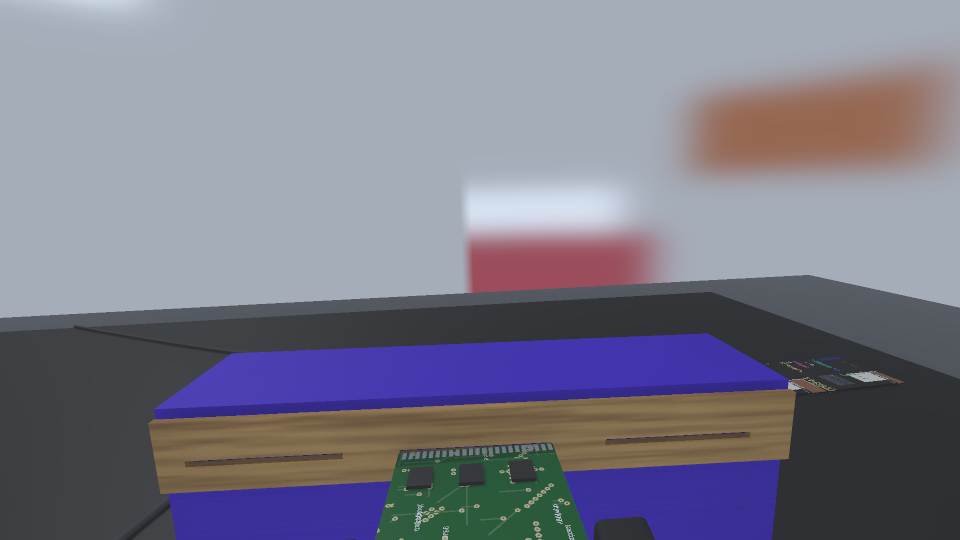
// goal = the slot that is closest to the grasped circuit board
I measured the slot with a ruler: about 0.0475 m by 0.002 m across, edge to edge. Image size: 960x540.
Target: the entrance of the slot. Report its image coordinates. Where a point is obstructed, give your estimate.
[475, 449]
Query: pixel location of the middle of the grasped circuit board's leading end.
[476, 450]
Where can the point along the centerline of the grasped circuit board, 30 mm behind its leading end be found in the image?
[479, 518]
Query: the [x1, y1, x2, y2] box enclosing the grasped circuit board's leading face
[400, 442, 551, 457]
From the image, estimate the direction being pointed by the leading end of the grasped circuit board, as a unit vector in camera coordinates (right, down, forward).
[-0.03, -0.13, 0.99]
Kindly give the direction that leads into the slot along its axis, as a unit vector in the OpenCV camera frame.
[-0.05, -0.18, 0.98]
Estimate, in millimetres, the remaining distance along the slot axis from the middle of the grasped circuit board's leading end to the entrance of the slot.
2.9 mm
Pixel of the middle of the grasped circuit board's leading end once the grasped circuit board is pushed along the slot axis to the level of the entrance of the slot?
[475, 444]
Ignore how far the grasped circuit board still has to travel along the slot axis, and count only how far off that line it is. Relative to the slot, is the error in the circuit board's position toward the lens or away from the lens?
Toward the lens
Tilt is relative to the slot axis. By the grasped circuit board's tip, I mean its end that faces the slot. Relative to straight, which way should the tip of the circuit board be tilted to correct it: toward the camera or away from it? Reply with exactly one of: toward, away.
toward
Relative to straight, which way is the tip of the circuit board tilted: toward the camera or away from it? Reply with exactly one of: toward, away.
away
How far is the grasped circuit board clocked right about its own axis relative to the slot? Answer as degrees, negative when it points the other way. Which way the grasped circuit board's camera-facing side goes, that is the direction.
-1
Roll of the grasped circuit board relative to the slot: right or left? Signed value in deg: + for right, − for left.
-1
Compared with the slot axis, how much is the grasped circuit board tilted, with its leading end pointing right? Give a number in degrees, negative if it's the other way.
1
